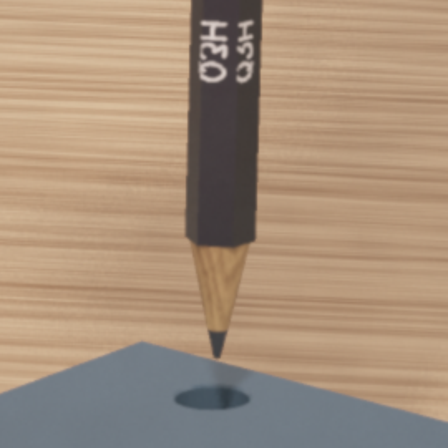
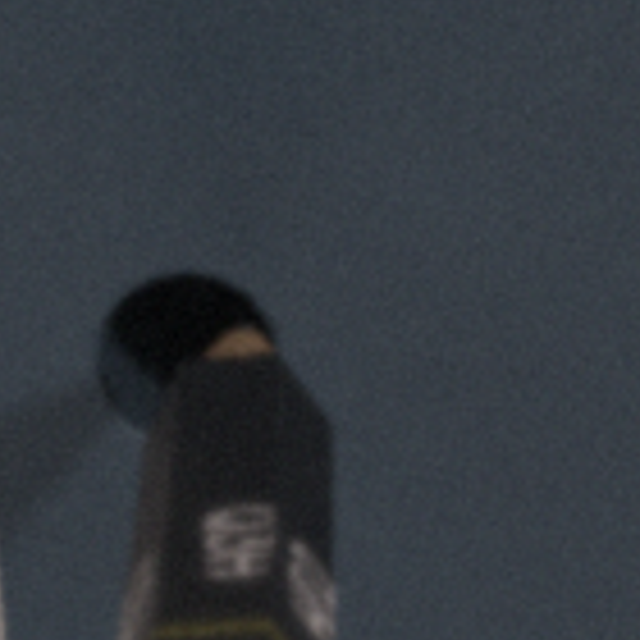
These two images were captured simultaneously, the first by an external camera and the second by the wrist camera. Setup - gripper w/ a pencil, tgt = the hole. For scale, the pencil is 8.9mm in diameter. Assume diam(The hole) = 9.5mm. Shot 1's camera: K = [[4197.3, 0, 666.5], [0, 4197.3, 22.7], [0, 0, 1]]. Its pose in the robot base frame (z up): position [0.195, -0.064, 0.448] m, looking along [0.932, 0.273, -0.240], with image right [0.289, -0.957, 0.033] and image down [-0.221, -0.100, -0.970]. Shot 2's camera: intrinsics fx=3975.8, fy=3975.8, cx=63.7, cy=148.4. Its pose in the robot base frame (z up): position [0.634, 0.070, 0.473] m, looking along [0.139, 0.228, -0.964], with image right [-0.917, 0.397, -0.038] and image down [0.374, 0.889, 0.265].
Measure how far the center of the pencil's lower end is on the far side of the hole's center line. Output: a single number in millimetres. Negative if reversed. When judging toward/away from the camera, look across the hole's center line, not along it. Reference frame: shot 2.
-3.9
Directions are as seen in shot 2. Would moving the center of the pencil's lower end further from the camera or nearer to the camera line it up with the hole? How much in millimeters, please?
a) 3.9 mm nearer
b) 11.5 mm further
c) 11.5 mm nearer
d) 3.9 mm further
d
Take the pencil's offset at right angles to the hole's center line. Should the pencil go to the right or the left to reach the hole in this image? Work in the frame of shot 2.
The left
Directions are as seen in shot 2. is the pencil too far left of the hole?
no
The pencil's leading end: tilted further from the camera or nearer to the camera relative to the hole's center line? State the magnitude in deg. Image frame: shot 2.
0°
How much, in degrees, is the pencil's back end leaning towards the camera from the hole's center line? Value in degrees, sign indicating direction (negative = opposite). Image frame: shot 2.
0
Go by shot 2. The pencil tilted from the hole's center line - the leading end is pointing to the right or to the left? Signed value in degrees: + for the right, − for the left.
1
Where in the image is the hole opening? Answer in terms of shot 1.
[212, 396]
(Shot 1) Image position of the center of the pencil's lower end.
[217, 357]
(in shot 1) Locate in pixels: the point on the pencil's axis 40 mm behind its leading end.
[225, 45]
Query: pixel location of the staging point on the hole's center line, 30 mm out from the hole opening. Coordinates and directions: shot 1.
[214, 168]
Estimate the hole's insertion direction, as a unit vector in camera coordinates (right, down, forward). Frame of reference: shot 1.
[-0.03, 0.97, 0.24]
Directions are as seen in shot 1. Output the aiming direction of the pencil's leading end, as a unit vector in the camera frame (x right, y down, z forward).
[-0.05, 0.97, 0.22]
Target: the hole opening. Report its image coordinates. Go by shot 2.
[186, 361]
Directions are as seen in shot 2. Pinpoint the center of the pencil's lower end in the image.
[244, 331]
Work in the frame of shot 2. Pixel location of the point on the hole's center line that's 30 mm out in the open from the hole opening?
[180, 569]
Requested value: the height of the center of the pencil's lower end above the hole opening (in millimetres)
6.8 mm
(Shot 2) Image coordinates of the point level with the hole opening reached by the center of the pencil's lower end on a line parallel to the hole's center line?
[243, 291]
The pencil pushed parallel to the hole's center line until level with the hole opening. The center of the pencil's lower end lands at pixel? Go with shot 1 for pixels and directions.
[216, 409]
